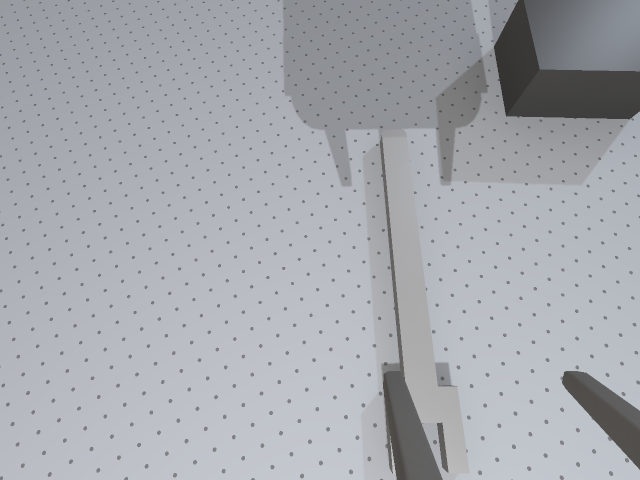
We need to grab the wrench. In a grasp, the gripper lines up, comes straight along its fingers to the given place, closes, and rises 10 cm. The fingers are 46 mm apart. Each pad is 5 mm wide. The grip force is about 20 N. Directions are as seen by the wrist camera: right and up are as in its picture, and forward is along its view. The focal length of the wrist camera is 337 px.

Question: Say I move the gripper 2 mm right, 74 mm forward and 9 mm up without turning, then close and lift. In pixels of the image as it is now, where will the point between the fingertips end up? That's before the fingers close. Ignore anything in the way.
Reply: [416, 299]

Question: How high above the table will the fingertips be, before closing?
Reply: 13 mm

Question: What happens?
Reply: The fingers miss it, and close on air.

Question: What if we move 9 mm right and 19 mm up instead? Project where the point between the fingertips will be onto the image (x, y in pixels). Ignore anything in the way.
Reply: [513, 311]

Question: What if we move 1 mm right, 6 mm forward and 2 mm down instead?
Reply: [475, 375]
